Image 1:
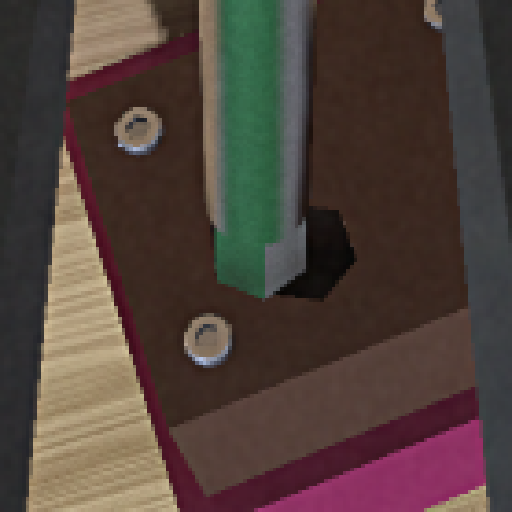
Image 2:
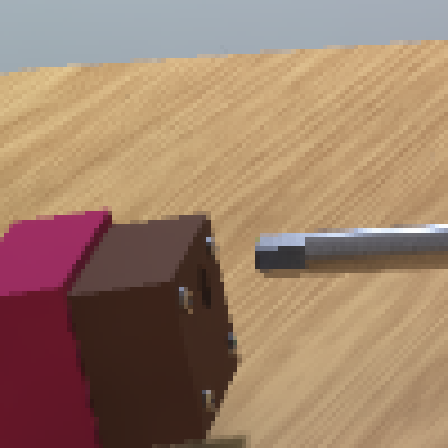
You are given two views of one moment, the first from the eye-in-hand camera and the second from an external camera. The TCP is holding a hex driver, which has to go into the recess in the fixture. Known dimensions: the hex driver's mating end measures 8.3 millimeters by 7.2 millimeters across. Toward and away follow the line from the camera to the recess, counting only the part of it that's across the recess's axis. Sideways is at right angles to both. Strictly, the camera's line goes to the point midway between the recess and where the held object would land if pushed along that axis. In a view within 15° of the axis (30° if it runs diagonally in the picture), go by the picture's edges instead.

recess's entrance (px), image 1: [304, 251]
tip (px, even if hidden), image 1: [257, 253]
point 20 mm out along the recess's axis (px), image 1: [270, 158]
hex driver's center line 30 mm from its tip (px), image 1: [257, 67]
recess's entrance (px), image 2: [204, 286]
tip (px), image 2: [261, 257]
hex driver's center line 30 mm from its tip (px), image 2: [414, 248]
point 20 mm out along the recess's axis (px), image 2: [309, 271]
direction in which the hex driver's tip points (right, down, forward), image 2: [-0.99, 0.05, 0.14]
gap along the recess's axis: 10.8 mm
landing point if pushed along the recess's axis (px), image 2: [204, 264]
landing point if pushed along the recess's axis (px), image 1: [276, 300]
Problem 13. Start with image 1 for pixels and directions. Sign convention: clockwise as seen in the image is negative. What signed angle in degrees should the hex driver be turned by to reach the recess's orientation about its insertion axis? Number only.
11
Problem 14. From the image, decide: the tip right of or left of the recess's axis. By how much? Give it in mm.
left, 3.7 mm
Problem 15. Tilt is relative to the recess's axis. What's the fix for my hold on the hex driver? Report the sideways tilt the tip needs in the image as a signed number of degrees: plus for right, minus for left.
10°
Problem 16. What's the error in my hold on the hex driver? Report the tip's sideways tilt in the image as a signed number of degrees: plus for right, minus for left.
-10°
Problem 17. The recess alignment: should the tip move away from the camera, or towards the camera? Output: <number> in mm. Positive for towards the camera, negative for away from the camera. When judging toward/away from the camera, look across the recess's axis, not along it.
-3.0
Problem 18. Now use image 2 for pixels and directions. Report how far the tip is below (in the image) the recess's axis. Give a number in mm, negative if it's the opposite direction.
-4.0
